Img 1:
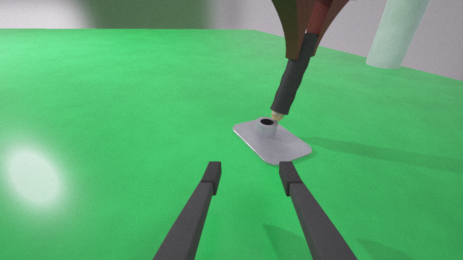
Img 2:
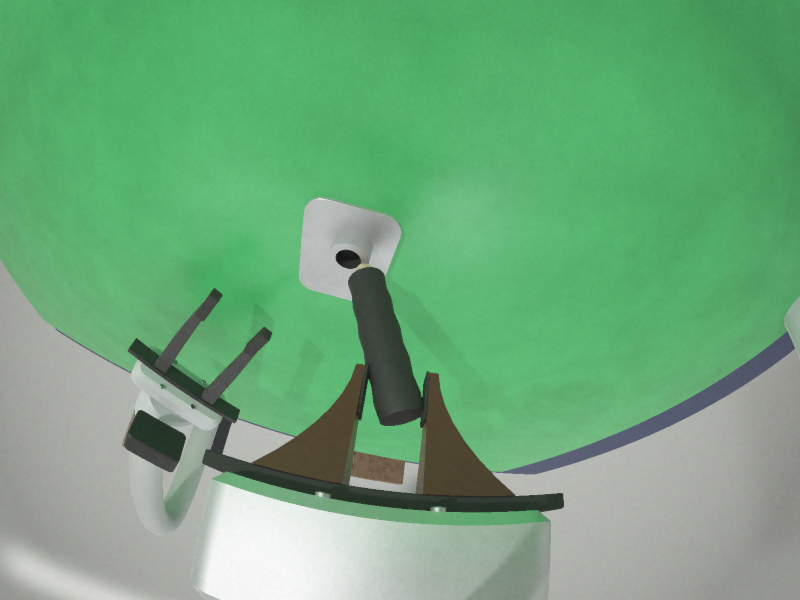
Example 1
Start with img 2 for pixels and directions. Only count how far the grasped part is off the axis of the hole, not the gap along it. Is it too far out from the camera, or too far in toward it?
Too far out from the camera, 2.0 mm.

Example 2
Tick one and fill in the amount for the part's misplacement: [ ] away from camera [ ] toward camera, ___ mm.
Away from camera, 2.0 mm

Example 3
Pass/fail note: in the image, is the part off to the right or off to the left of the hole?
Off to the right

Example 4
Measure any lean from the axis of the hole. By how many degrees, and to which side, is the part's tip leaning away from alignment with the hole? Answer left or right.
20 degrees, left

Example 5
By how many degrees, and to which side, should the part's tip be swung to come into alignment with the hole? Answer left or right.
20 degrees, right
